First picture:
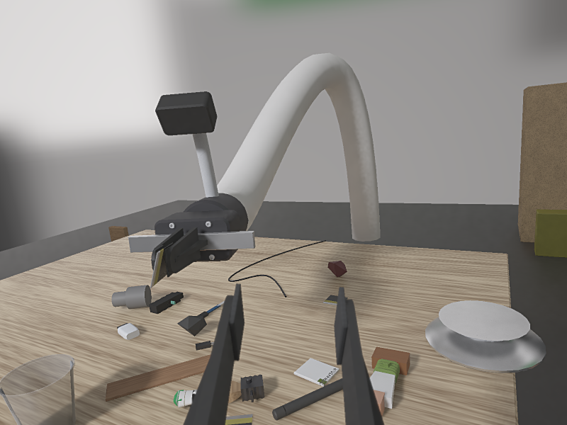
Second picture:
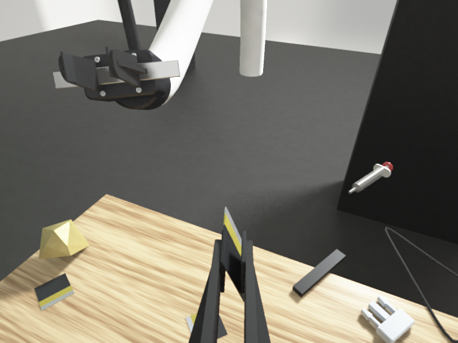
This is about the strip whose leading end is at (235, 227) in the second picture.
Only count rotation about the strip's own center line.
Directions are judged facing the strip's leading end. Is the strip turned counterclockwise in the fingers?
No
